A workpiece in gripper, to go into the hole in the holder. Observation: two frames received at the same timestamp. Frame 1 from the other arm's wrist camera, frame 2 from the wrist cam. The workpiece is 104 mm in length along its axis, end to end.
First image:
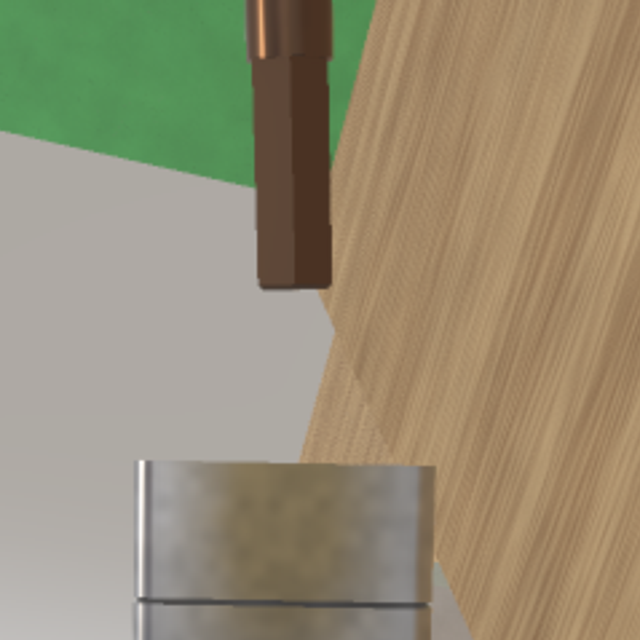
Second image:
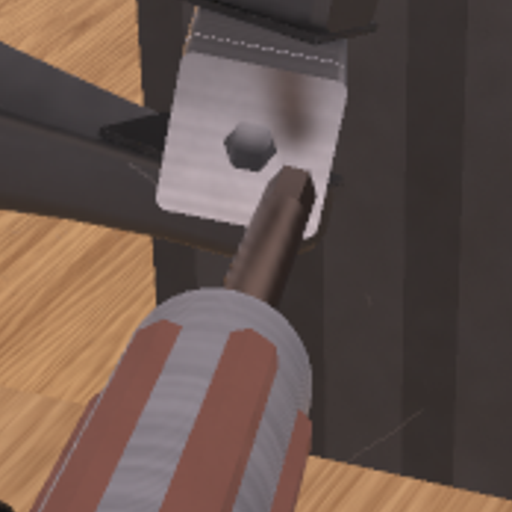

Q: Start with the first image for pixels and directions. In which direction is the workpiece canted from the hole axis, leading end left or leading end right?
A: right
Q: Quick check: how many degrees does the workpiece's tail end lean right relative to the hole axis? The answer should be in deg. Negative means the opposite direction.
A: -2
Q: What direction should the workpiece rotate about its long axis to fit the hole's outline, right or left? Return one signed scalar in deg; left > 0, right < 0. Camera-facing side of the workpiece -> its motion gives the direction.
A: 0
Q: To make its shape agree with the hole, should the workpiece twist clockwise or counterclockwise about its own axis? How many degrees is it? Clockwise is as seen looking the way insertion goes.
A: 0°
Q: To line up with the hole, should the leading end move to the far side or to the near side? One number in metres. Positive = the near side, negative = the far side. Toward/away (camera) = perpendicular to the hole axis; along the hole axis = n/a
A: 0.0037
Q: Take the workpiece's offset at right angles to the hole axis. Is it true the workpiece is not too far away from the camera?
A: No
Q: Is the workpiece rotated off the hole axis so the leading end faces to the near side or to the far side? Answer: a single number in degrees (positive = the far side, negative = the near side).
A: 5
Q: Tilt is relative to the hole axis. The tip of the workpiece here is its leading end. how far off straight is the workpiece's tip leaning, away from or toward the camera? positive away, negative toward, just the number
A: +5°
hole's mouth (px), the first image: [285, 463]
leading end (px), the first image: [295, 289]
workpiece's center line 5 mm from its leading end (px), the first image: [292, 176]
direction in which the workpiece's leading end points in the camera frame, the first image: [0.02, 0.97, 0.25]
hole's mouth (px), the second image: [250, 146]
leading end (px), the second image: [292, 189]
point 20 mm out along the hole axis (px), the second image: [239, 224]
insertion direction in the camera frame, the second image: [0.08, -0.50, 0.86]
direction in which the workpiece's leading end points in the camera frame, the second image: [0.15, -0.45, 0.88]
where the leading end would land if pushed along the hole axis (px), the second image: [294, 159]
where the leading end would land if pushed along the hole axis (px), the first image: [292, 463]
